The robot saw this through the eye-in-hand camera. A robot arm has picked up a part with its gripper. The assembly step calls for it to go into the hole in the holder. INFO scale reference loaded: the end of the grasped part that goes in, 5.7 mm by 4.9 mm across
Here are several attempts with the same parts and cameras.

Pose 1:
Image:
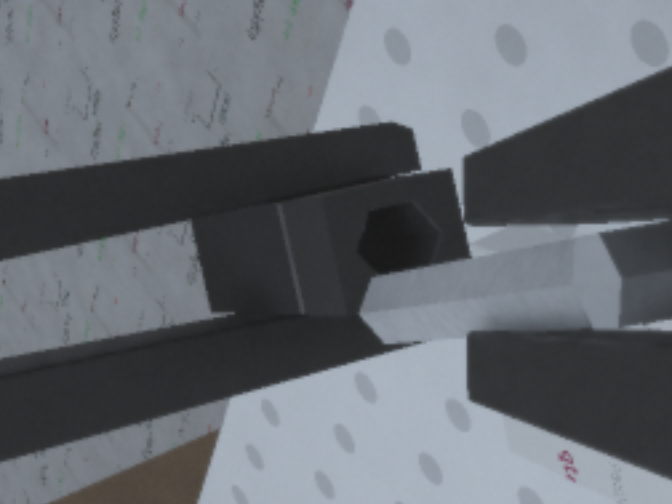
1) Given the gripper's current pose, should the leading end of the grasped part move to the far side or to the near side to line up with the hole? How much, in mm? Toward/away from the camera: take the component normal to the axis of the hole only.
Far side, 2.2 mm
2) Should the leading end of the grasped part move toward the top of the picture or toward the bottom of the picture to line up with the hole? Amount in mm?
Up, 4.9 mm
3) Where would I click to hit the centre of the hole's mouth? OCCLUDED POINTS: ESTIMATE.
[399, 241]

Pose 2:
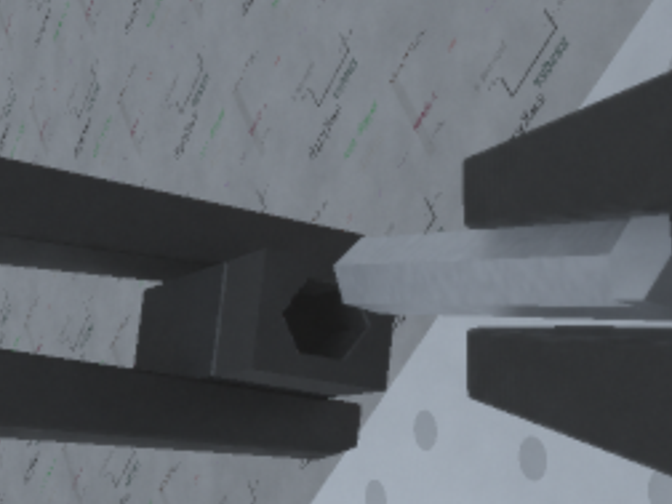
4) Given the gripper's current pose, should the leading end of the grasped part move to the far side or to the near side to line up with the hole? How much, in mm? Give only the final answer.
Near side, 2.6 mm
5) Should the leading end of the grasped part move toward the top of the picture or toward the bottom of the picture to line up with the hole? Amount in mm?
Down, 2.3 mm
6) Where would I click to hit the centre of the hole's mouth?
[326, 319]

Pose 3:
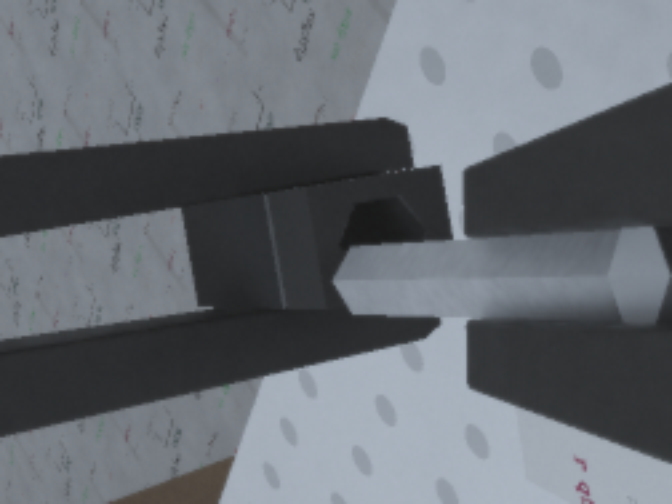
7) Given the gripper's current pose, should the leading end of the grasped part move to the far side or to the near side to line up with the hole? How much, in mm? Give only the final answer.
Far side, 2.0 mm
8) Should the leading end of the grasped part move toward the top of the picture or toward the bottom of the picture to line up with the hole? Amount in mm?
Up, 3.1 mm
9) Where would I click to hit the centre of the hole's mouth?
[383, 237]

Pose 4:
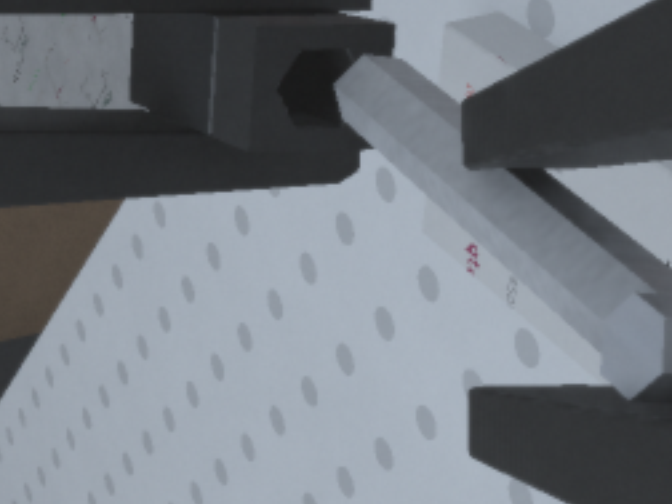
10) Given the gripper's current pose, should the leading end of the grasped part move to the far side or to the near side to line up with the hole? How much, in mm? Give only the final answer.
Near side, 2.5 mm
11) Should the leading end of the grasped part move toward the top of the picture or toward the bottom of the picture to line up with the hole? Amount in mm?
Down, 1.0 mm
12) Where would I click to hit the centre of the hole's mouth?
[321, 88]

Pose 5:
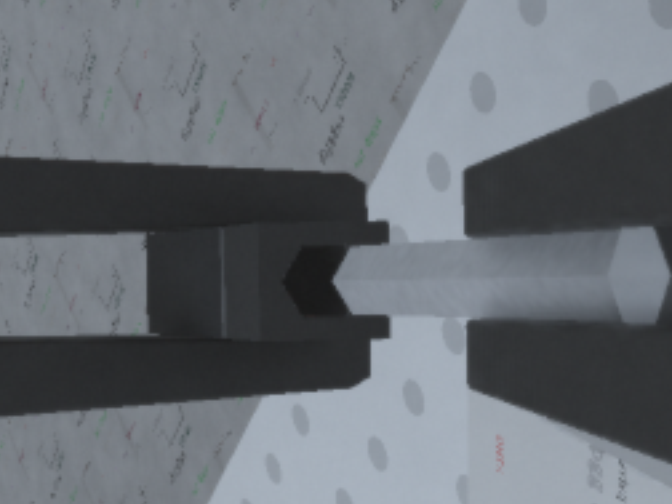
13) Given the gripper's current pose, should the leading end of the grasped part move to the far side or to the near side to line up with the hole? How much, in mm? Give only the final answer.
0.0 mm
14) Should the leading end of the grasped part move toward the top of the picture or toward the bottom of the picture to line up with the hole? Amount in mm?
0.0 mm
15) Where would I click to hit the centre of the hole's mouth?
[324, 280]

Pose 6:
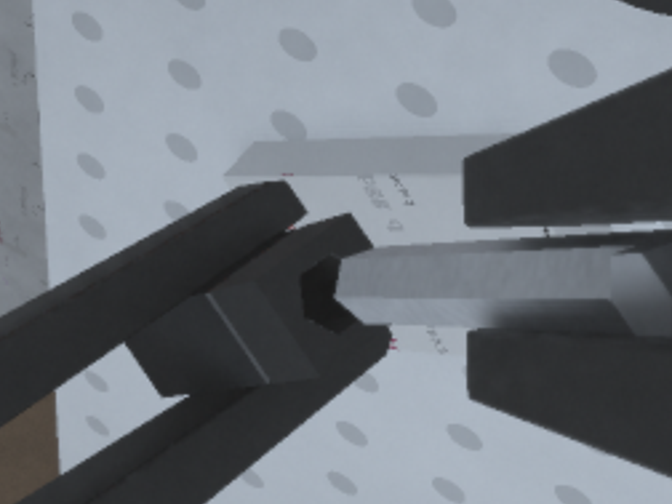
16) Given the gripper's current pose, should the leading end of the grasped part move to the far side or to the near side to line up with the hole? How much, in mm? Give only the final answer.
Far side, 3.9 mm
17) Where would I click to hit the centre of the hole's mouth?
[335, 294]

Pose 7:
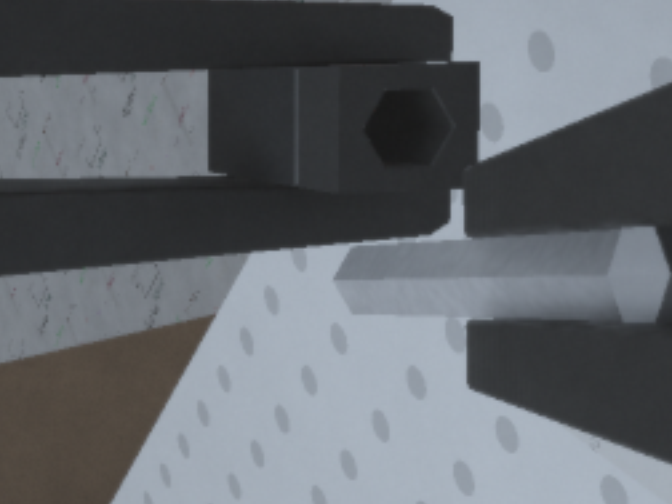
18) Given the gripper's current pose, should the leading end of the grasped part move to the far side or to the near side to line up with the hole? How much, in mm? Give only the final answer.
Far side, 0.6 mm
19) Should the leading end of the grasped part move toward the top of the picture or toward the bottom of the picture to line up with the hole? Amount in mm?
Up, 11.3 mm
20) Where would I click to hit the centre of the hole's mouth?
[409, 128]

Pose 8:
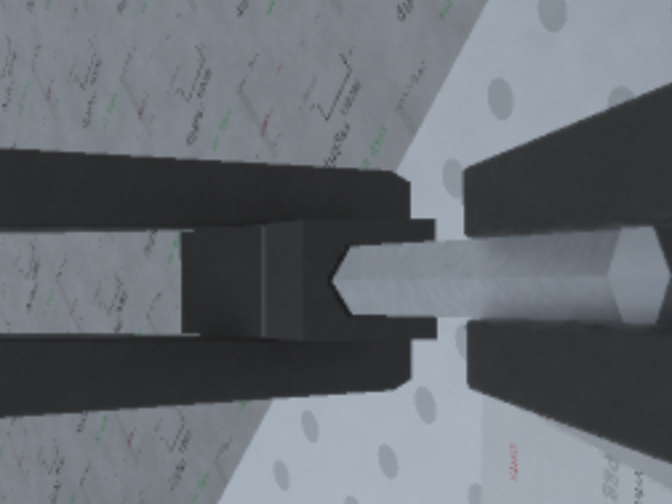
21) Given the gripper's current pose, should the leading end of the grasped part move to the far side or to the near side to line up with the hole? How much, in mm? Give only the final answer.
Far side, 2.3 mm
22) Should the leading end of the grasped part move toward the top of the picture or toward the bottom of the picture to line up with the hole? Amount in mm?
0.0 mm
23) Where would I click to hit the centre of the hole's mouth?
[369, 280]
